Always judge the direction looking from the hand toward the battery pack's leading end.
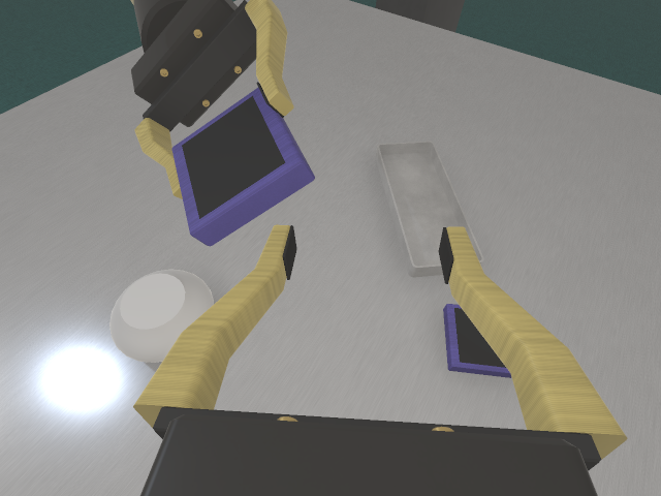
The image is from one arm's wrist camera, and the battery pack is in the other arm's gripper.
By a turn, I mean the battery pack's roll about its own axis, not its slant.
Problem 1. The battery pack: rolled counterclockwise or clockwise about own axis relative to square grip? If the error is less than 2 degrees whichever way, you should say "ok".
Counterclockwise
